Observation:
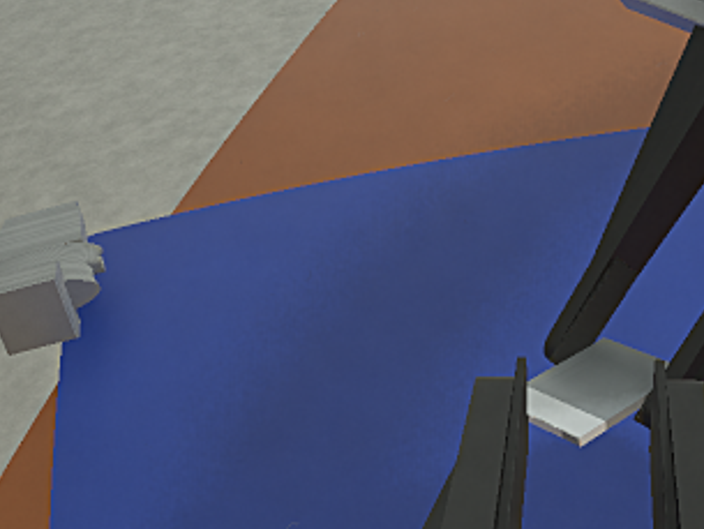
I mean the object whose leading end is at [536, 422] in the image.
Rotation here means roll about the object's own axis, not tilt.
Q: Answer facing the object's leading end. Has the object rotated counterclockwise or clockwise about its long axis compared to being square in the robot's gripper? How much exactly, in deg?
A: 13.7° counterclockwise
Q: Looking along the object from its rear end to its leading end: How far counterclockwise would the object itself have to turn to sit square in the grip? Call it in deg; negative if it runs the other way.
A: 13.7
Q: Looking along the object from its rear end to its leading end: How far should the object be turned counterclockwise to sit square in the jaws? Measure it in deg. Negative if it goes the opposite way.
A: 13.7
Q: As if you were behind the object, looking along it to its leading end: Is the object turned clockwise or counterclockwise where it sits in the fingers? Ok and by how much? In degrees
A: 13.7° clockwise
